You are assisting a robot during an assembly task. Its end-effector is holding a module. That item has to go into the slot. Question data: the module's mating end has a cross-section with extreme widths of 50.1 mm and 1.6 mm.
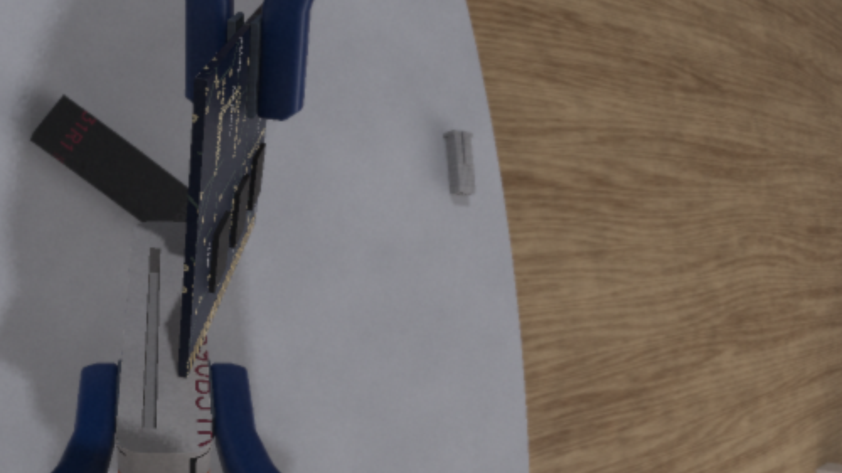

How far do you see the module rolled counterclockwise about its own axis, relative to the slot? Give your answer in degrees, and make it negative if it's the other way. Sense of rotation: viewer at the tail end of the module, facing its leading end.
-17
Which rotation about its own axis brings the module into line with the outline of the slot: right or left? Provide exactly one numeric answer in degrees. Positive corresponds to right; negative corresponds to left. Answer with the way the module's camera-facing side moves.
17
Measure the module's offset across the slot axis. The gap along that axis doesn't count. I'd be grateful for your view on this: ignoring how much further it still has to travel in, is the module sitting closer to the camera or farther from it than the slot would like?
farther
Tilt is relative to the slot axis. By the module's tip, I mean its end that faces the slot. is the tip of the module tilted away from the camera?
yes
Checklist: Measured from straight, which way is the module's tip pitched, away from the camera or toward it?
The tip is pitched 2° away from the camera.
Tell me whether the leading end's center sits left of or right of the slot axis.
right
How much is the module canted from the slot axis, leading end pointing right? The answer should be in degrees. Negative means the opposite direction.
-1
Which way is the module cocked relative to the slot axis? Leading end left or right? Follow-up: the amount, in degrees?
1 degree left
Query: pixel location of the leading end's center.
(221, 290)
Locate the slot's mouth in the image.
(152, 324)
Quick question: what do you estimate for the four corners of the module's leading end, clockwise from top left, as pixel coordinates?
(246, 224), (254, 226), (187, 377), (178, 374)
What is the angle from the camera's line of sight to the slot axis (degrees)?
53
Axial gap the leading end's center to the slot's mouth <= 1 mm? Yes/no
yes
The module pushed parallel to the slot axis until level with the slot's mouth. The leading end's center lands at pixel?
(221, 293)
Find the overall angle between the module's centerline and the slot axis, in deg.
2
